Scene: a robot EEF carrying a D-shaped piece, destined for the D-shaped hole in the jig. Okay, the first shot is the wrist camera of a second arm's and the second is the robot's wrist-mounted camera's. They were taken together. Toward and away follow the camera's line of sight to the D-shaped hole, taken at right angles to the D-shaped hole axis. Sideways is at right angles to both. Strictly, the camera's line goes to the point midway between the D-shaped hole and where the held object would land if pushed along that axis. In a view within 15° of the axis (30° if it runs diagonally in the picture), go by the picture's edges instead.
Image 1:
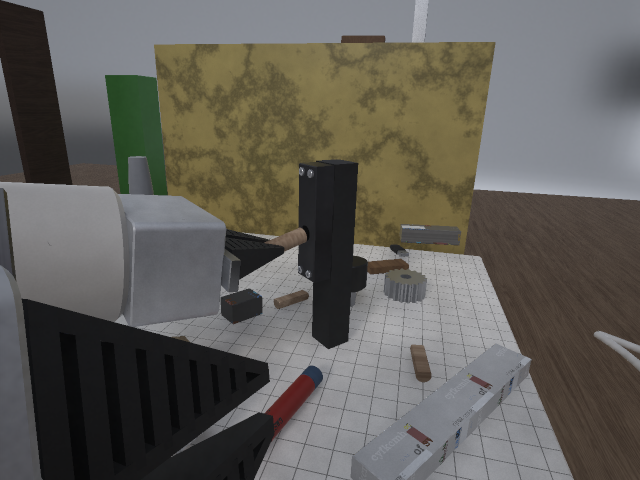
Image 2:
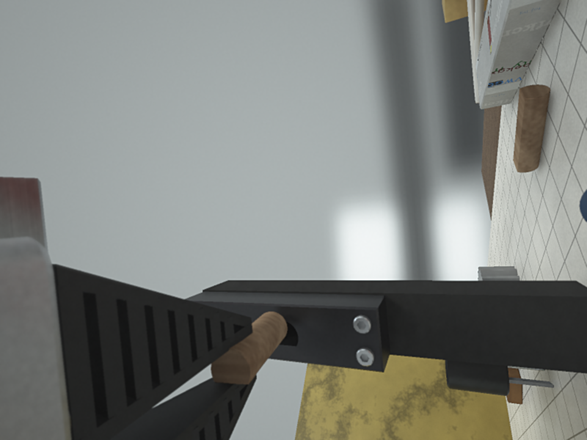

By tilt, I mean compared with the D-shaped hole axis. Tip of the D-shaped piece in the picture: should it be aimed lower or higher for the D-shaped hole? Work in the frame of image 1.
lower
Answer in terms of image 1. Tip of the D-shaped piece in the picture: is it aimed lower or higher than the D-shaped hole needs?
higher
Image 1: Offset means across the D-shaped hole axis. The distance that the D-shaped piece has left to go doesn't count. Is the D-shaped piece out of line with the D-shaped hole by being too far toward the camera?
Yes
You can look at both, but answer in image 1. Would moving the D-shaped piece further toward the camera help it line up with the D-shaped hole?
No
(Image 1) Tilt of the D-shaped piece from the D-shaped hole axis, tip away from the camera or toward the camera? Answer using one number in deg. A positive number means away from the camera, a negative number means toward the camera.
-1.3
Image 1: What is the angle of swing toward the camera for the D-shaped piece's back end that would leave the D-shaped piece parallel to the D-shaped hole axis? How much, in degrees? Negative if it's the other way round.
1.3
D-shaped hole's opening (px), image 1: (305, 233)
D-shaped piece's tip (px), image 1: (302, 234)
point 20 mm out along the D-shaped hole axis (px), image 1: (282, 237)
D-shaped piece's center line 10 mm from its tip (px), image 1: (291, 239)
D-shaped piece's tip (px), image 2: (272, 327)
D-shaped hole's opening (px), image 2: (284, 336)
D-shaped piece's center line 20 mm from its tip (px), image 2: (252, 348)
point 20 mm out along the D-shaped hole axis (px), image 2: (256, 360)
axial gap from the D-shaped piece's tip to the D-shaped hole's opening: 6.2 mm
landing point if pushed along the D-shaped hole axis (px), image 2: (280, 321)
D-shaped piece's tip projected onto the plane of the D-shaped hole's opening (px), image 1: (309, 233)
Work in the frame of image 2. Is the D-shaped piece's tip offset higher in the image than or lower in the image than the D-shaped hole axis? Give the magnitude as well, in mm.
5.3 mm higher
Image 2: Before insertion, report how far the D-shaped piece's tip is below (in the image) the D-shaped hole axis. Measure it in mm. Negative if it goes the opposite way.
-5.3
